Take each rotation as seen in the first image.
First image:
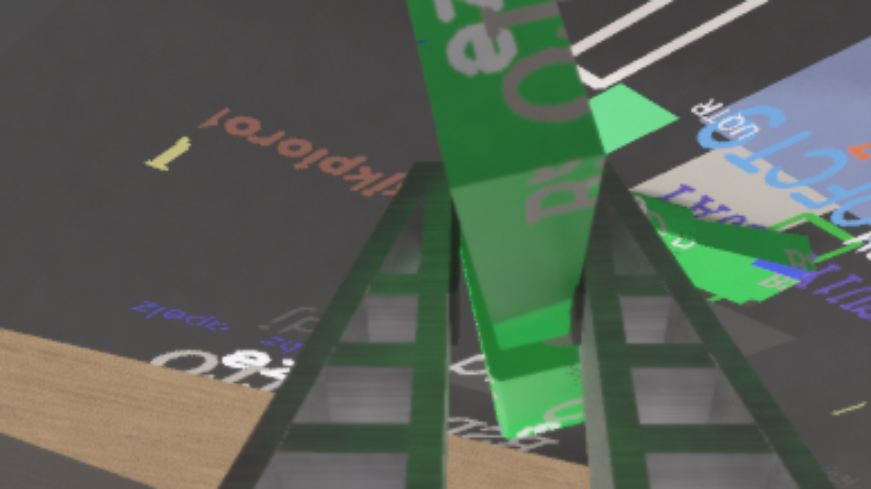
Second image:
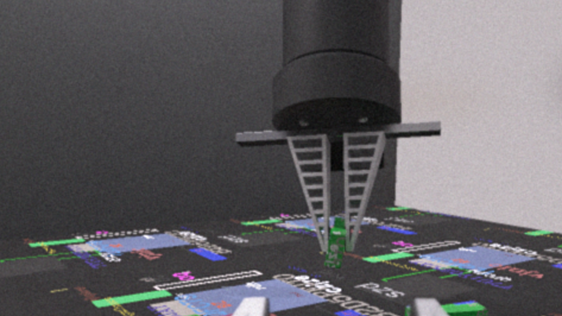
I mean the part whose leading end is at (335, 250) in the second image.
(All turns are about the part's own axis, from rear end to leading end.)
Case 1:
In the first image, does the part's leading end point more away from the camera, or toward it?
away

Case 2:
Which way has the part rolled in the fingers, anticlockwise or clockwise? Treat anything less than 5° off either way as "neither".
anticlockwise

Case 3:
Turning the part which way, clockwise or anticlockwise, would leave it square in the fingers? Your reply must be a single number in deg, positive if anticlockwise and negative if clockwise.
-12
